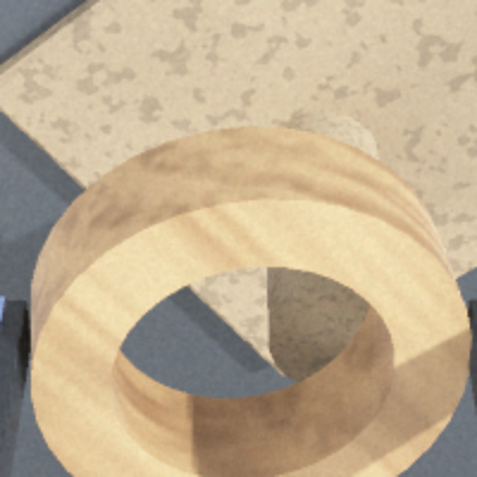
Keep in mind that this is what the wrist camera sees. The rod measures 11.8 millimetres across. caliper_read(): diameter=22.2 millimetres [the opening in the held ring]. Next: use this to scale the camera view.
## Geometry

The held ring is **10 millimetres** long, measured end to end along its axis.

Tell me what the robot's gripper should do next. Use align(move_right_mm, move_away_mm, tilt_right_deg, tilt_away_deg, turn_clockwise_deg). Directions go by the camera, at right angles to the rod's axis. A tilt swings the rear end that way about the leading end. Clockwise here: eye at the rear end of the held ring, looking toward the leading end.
align(8.0, 9.5, -7, 0, 0)
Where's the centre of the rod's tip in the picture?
(334, 342)
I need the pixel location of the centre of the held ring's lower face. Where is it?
(239, 299)
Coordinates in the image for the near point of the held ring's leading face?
(228, 126)
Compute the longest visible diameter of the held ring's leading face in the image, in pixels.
416 px
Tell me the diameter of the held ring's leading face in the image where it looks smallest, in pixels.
317 px
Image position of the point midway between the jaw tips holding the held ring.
(247, 318)
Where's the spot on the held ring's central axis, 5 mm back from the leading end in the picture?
(246, 339)
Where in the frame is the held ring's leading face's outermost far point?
(248, 445)
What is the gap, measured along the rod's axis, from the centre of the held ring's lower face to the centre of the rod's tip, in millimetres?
5.0 mm
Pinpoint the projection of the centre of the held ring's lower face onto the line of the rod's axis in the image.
(337, 380)
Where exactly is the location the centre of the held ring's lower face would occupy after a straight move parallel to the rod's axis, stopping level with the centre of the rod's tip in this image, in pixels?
(239, 262)
